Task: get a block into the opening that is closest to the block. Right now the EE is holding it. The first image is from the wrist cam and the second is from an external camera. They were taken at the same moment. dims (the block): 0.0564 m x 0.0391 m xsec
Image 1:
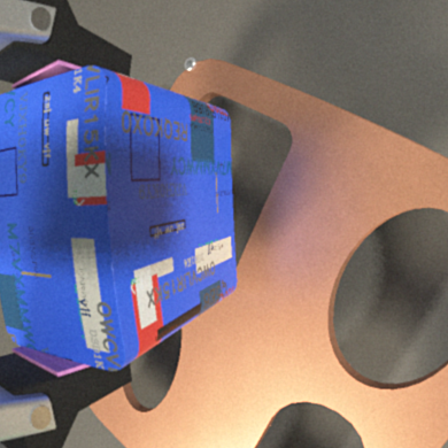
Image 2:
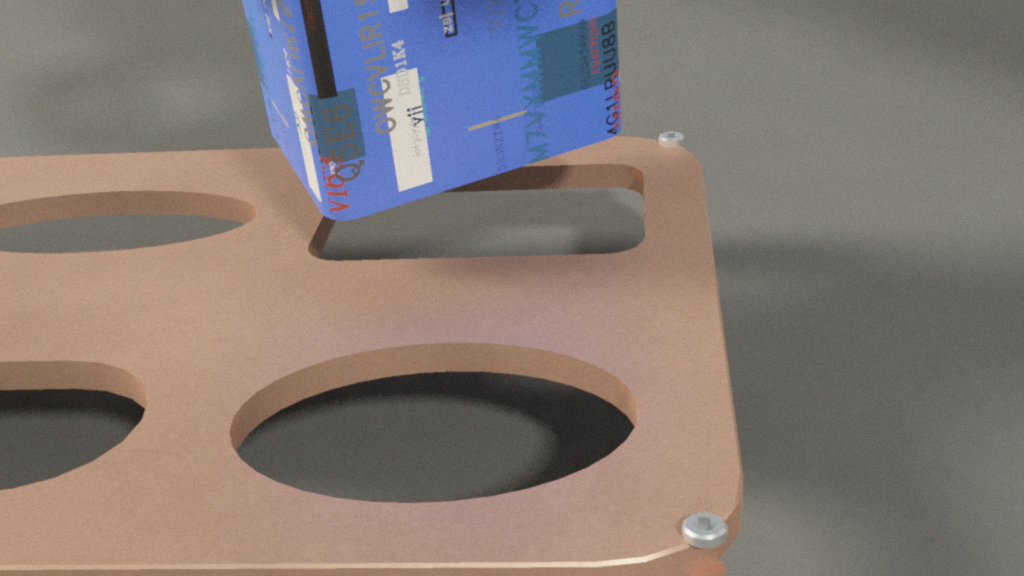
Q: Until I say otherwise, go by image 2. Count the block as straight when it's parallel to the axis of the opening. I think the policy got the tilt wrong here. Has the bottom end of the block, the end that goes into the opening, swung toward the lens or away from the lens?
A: away

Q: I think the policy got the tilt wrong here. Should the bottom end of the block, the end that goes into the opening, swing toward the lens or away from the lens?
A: toward

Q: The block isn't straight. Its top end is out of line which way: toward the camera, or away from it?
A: toward

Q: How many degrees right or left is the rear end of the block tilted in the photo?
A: 2° left.

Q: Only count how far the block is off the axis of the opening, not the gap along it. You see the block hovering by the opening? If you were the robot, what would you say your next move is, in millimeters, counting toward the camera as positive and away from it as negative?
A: -1 mm

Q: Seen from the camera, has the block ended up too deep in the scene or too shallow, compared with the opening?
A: Too shallow

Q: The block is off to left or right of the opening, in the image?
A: Left

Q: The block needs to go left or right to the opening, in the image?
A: Right

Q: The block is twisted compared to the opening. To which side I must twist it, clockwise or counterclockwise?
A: Clockwise

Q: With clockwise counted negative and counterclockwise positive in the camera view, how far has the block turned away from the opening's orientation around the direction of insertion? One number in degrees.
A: +28°
